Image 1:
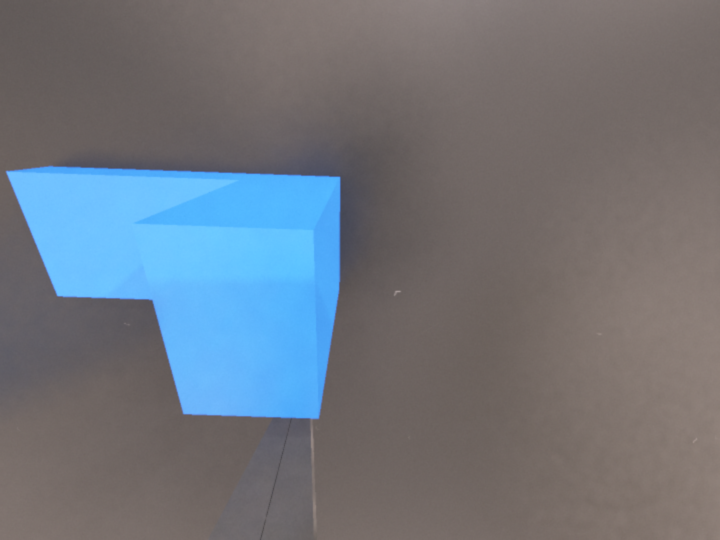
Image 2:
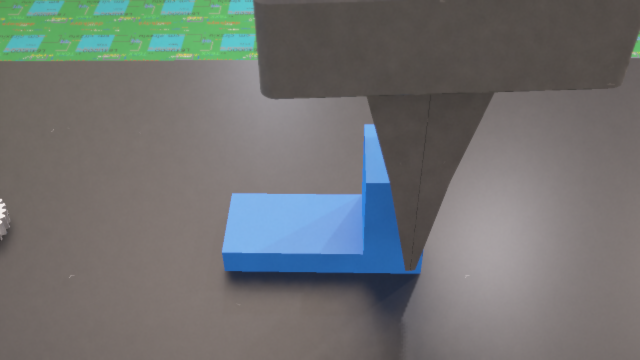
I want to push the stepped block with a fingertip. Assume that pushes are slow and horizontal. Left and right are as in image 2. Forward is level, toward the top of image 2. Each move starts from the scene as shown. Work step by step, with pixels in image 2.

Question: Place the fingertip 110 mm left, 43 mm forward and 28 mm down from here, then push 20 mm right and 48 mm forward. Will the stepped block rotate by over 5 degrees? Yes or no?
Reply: Center of mass: (357, 211)
Path: (208, 241) to (249, 185)
Looking along the push, its line passes 78 mm left of the center of mass.
Pushing on the left turns it clockwise.
Answer: Yes

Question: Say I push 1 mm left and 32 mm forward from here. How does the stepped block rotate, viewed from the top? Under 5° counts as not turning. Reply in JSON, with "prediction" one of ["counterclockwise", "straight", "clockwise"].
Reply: Center of mass: (357, 211)
Path: (408, 265) to (401, 219)
Looking along the push, its line passes 22 mm right of the center of mass.
Pushing on the right turns it counterclockwise.
Answer: {"prediction": "counterclockwise"}
